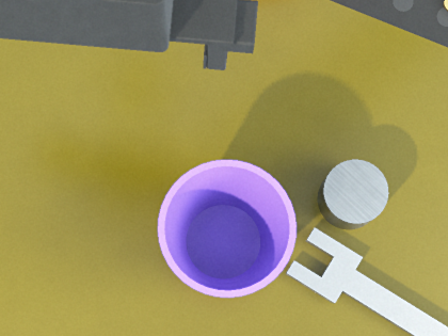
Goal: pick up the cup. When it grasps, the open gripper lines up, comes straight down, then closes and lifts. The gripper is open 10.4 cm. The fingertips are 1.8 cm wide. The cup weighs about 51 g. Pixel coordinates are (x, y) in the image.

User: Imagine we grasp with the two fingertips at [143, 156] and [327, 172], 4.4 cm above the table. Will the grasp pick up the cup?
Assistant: No
